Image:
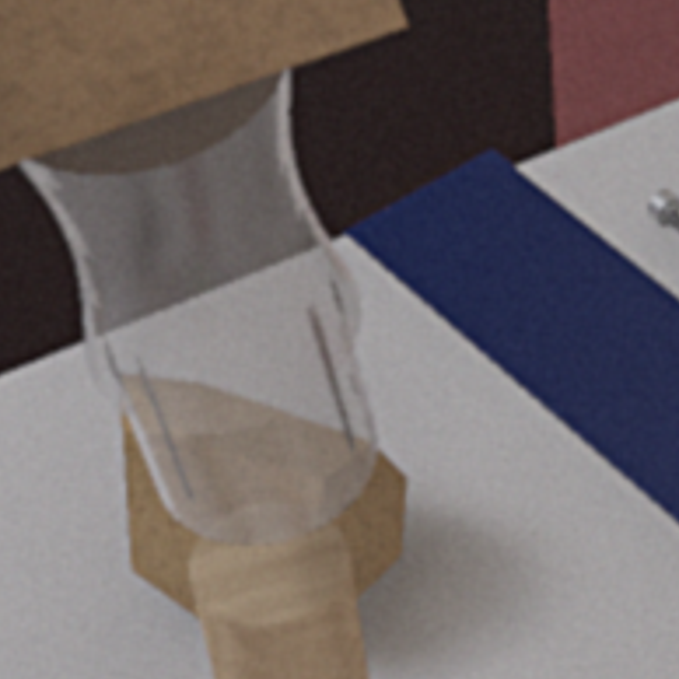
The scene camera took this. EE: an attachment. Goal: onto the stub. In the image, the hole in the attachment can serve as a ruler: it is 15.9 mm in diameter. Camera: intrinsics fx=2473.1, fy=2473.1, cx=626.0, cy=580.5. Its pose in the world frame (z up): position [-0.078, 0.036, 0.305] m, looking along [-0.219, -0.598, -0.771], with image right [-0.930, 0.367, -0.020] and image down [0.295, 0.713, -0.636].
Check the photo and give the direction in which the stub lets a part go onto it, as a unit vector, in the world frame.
[0.00, 0.00, -1.00]
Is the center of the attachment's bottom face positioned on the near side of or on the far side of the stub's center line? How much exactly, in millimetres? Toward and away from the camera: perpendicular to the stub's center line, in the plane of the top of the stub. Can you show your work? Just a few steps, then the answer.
Bottom at [267, 456], stub at [268, 562]
Gap along the axis ≈ 13.2 mm
Pushed straight on, it lands at [286, 551]
Its miss has a component of 7.4 px to the far side
Scale that way ≈ 7.98 px/mm
Offset = 7.4 / 7.98 = 0.9 mm
Answer: 0.9 mm to the far side
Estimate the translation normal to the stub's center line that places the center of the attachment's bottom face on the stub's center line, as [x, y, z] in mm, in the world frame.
[1.9, 0.7, 0.0]
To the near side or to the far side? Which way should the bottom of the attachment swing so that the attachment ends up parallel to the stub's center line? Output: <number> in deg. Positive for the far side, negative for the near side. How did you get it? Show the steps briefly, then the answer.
Bottom at [267, 456]
50 mm back along its center line: [127, 41]
If it were straight, that would be at [179, 6]
The difference has a component of 22.8 px to the near side
At about 8.28 px/mm, that's 22.8 / 8.28 = 2.8 mm
Its tail end leans asin(2.8 / 50) = 3° that way, so its bottom points to the far side
Answer: -3
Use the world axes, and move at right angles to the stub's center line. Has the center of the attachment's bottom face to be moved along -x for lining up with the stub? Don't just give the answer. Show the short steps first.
Move right ≈ -1.8 mm, along [-0.99, 0.14, 0.00]
Move to the far side ≈ -0.9 mm, along [-0.14, -0.99, 0.00]
x: -1.8 × -0.99 + -0.9 × -0.14 = 1.9 mm
Answer: no
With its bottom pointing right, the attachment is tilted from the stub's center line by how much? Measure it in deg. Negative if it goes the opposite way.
5
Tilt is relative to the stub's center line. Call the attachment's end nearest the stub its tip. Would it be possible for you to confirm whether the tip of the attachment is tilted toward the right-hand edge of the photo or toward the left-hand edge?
It is tilted toward the right-hand edge.
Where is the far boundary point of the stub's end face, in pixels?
[257, 504]
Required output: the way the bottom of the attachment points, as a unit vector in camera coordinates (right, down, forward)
[0.09, 0.58, 0.81]
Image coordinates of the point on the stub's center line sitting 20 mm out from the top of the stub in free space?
[238, 416]
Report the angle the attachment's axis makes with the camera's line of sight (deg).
40
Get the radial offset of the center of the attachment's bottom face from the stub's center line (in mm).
2.0
